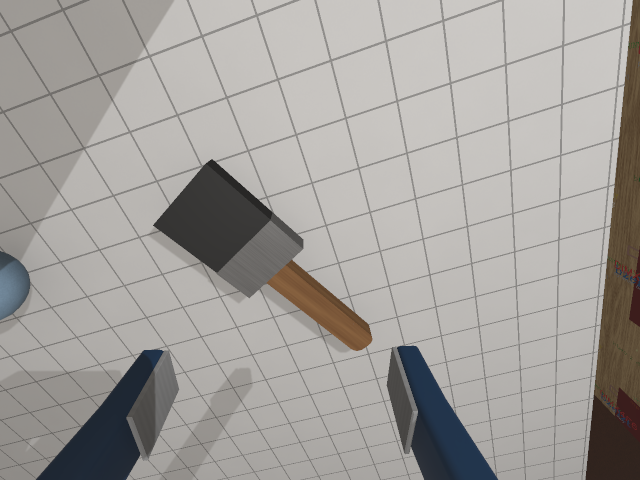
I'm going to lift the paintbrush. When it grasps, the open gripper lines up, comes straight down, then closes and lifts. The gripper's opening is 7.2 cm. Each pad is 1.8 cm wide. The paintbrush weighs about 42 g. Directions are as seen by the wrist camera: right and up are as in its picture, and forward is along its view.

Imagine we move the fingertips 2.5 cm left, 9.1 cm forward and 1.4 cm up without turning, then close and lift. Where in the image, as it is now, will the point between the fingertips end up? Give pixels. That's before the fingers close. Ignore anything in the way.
[259, 287]

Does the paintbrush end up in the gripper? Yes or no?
No

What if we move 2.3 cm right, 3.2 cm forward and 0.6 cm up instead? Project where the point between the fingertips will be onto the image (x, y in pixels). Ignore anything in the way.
[344, 324]
